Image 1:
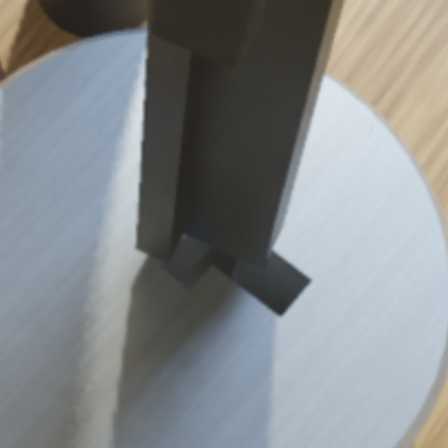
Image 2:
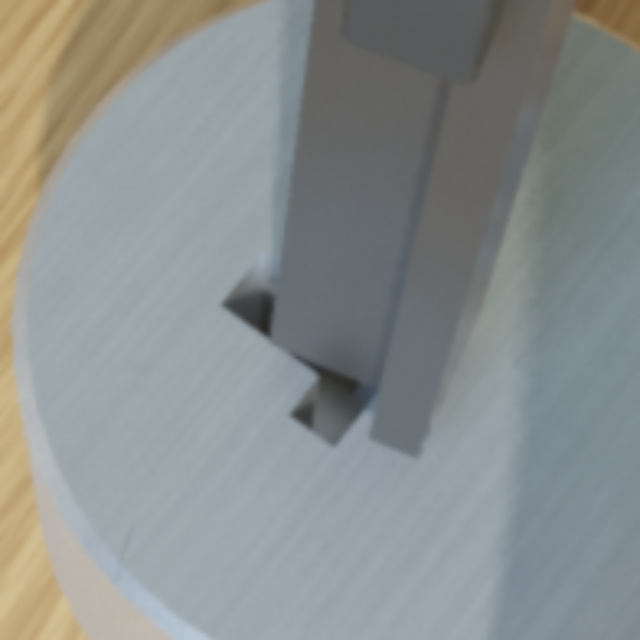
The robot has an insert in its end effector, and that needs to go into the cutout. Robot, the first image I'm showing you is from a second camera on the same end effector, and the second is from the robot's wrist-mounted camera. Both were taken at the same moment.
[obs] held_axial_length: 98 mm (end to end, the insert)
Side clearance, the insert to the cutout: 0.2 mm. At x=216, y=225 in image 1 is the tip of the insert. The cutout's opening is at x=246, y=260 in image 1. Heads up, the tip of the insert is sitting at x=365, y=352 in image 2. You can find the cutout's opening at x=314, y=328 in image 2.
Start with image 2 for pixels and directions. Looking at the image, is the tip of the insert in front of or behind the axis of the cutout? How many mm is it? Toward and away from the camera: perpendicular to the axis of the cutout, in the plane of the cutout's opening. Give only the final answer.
3.1 mm in front

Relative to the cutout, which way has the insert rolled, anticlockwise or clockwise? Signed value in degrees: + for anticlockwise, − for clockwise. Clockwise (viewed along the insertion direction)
14.0

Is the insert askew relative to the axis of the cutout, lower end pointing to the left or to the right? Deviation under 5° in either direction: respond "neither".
neither

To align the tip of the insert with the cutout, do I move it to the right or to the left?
left

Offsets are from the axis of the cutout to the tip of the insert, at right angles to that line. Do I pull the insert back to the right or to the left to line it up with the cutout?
left

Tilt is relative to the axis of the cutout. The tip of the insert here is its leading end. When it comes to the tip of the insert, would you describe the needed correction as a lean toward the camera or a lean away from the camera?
Away

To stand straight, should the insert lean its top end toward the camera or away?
toward
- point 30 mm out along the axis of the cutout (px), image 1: x=269, y=179
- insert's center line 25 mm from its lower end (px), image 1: x=227, y=160
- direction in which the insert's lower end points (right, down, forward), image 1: [0.07, 0.44, 0.90]
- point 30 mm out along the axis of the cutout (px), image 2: x=329, y=205
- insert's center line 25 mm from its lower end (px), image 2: x=388, y=244
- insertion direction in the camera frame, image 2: [0.05, 0.46, 0.89]
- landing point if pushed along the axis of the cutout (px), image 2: x=363, y=364
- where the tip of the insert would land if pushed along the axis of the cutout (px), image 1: x=214, y=234

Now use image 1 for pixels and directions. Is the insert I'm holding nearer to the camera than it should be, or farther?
It's farther than it should be.
